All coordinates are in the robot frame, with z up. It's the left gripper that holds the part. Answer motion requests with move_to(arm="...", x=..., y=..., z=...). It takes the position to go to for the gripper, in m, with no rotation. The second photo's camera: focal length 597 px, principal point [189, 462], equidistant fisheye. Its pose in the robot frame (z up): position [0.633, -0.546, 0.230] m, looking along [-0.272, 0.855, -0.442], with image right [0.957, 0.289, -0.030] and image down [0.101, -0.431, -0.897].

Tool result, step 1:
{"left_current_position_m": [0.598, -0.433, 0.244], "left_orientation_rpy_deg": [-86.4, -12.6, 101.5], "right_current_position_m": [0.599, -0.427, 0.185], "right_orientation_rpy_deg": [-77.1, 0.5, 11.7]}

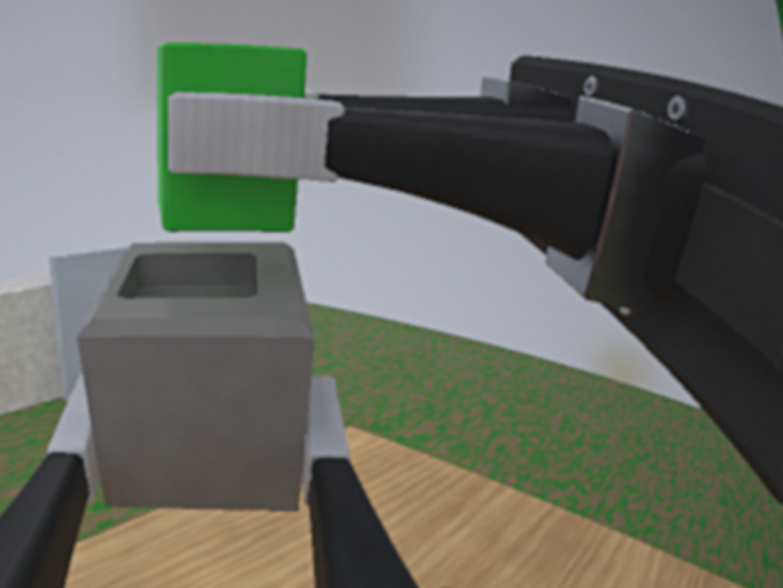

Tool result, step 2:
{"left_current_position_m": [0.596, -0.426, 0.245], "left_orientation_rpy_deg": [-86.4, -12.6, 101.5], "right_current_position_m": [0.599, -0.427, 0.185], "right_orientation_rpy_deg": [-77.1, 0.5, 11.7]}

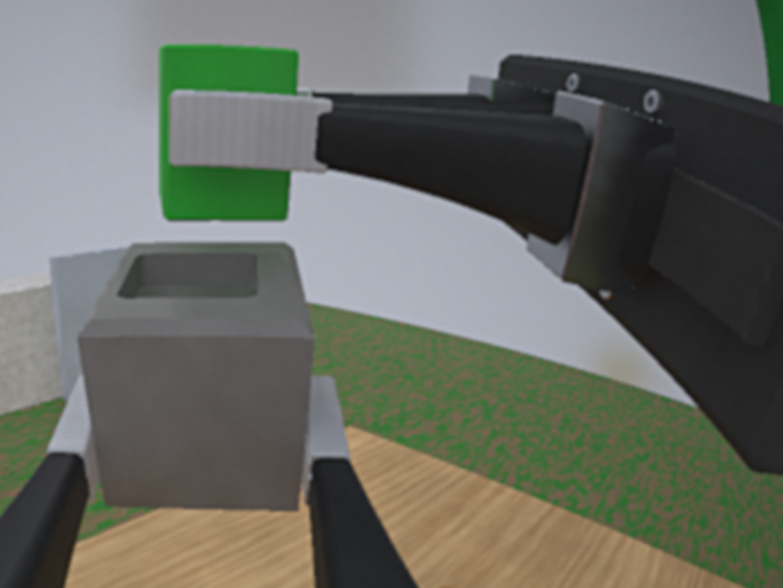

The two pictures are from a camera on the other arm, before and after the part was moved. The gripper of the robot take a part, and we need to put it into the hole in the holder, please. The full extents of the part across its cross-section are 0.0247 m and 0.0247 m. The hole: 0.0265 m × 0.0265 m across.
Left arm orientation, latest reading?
[-86.4, -12.6, 101.5]
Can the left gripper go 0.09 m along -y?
move_to(arm="left", x=0.596, y=-0.516, z=0.245)
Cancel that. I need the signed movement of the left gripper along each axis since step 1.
[-0.002, 0.007, 0.001]
